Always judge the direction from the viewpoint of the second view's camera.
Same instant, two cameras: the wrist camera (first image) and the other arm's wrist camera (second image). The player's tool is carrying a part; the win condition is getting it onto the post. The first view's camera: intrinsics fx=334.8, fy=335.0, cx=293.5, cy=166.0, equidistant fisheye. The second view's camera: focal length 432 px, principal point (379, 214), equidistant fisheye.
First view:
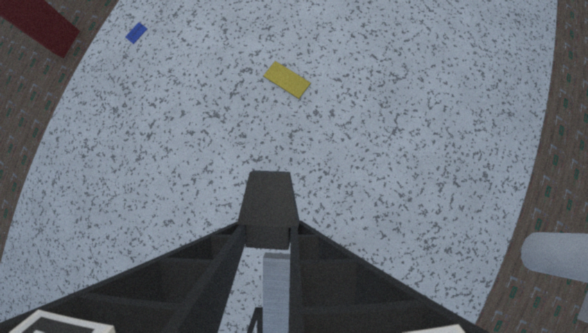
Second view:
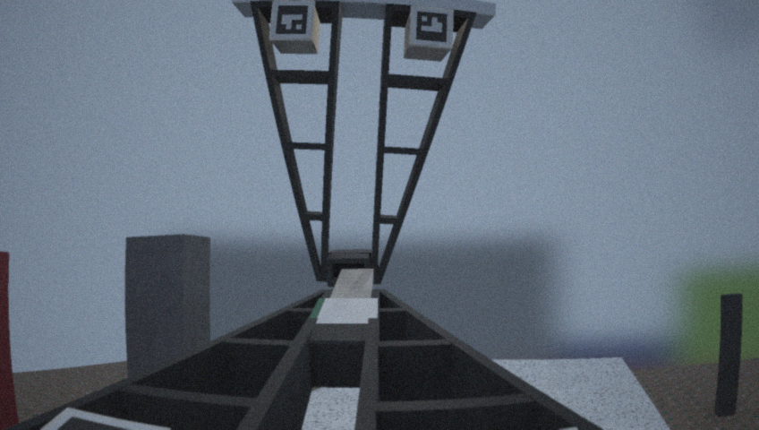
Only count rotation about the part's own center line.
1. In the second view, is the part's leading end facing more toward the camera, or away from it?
Toward
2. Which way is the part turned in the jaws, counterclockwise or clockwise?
Counterclockwise
